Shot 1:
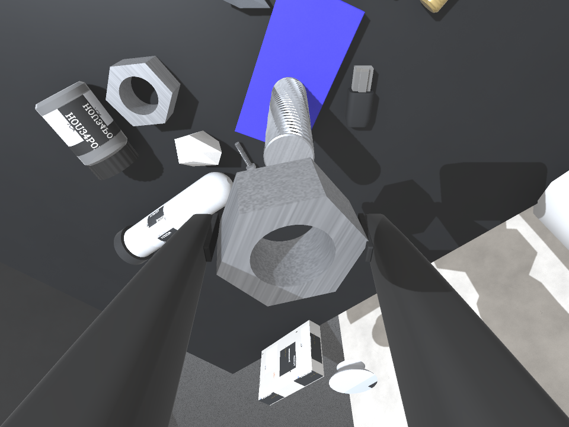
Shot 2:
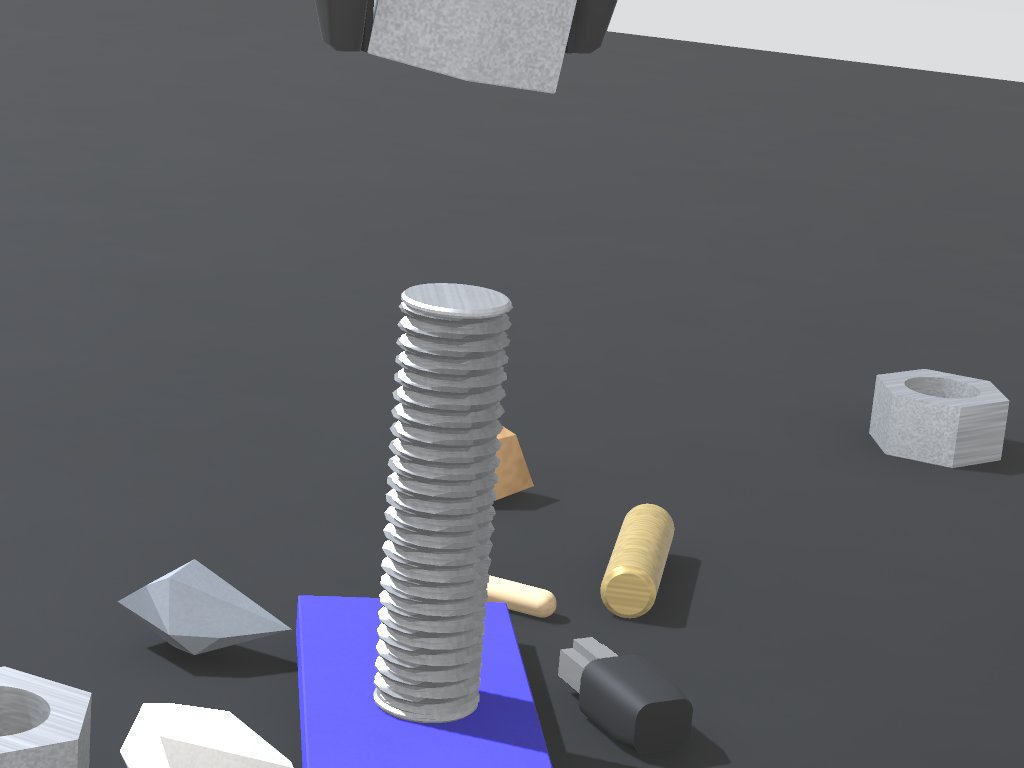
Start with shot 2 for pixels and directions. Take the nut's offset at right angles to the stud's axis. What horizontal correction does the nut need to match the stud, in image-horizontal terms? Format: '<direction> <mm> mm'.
right 4 mm
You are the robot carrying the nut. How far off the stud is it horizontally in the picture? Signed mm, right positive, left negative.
-4 mm
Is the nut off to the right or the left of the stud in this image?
The left
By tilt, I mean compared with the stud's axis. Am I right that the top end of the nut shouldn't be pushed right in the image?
Yes
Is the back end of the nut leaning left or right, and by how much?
Right, 8.3°
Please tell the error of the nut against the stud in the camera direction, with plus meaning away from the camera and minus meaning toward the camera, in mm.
+3 mm
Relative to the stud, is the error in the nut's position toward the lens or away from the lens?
Away from the lens
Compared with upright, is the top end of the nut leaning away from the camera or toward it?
away
